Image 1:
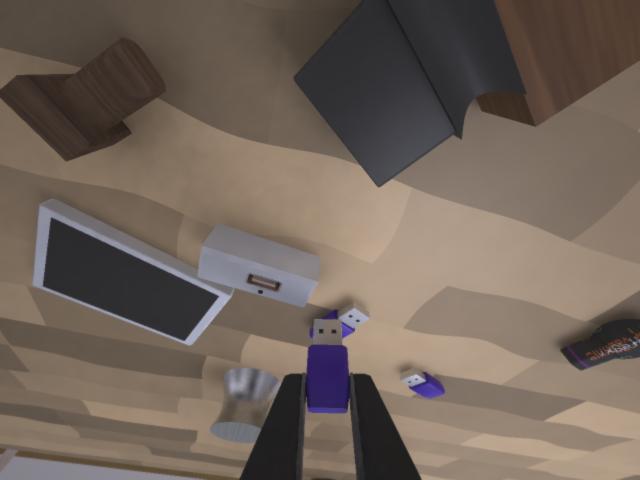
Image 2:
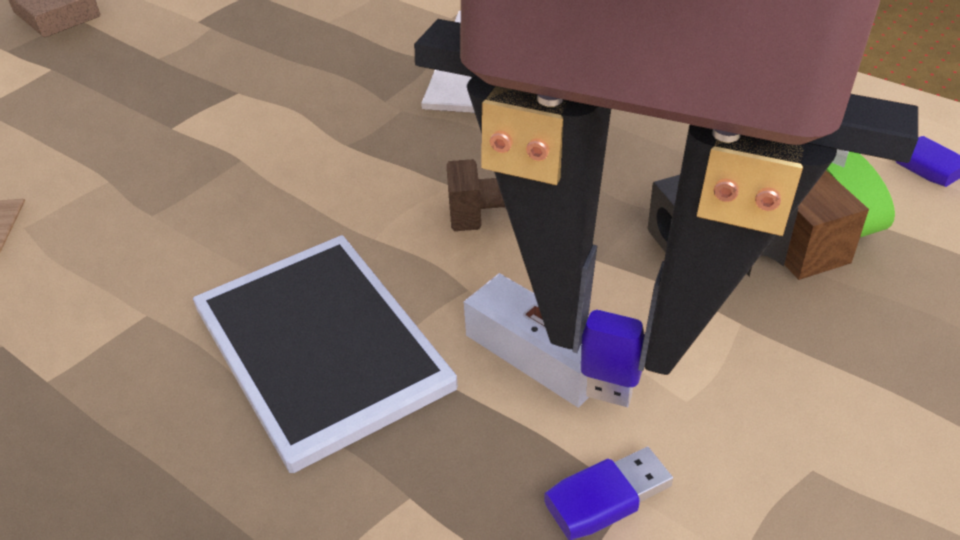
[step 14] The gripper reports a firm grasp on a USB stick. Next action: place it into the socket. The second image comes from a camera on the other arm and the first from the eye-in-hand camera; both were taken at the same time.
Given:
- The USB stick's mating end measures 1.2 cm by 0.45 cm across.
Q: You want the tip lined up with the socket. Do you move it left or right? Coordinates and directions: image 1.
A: Left
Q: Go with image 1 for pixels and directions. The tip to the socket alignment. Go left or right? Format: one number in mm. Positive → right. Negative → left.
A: -28.8
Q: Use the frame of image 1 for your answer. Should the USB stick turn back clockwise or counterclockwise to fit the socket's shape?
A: clockwise
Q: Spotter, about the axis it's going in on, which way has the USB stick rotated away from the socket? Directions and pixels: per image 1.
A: Counterclockwise
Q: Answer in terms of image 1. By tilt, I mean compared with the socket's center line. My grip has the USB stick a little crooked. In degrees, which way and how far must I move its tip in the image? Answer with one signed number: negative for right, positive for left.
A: -1.8°
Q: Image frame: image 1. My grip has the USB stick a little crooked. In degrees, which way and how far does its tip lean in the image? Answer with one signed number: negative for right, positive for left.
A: 1.8°
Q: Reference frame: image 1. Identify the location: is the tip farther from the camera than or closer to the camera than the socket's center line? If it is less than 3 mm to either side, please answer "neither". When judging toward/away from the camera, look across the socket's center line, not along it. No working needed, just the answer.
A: Farther
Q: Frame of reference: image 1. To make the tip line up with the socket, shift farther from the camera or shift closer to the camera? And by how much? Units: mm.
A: 18.7 mm closer
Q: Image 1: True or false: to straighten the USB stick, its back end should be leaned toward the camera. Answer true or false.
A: true
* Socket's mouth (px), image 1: (263,282)
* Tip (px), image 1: (327,321)
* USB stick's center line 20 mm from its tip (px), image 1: (327,369)
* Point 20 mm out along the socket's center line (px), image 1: (249,326)
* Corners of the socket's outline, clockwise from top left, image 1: (249,273), (280,283), (277,291), (246,282)
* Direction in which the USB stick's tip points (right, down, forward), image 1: [0.02, -0.66, 0.75]
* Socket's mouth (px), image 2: (545,319)
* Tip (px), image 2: (609,395)
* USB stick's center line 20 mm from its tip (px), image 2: (612,354)
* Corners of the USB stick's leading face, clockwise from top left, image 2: (590,383), (632,394), (628,408), (586,396)
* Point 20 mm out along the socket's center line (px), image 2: (546,271)
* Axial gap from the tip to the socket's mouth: 0.4 mm
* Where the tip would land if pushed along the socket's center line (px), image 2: (609,396)
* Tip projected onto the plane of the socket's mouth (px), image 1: (327,320)
